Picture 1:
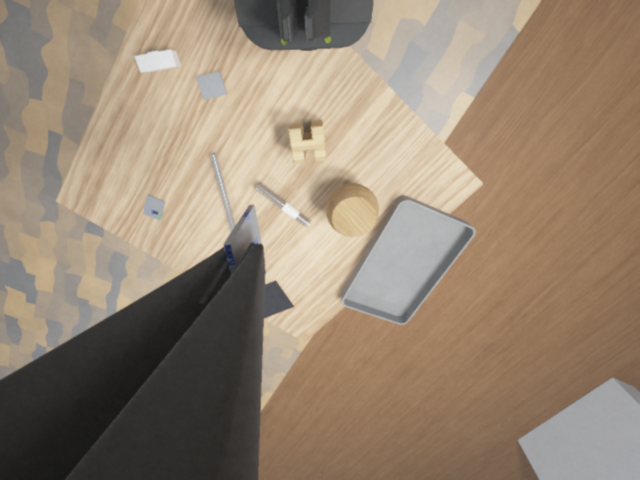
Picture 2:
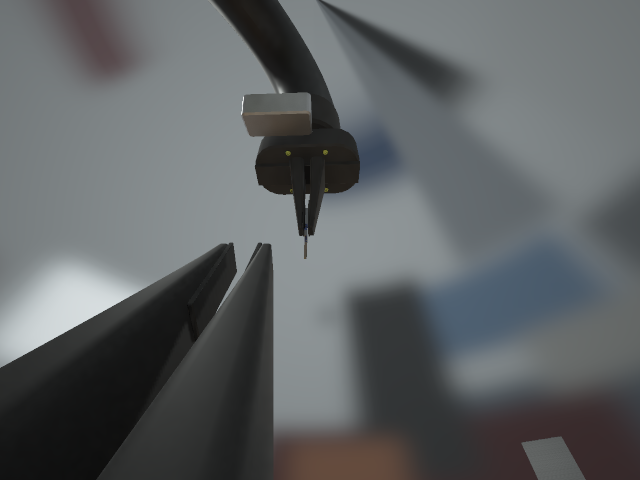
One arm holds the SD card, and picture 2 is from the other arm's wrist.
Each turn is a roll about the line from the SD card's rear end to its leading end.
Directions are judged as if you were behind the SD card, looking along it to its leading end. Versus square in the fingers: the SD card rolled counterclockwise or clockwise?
counterclockwise
